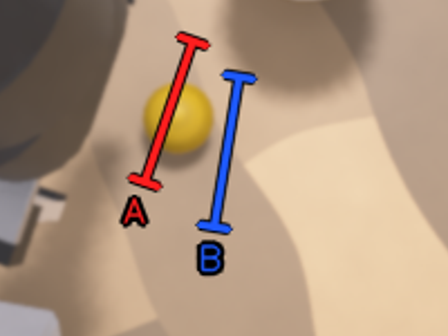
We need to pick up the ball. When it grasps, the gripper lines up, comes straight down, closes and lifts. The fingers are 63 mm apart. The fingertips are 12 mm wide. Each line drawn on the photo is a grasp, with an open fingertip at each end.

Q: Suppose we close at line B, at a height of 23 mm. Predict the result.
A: The fingers miss it, and close on air.
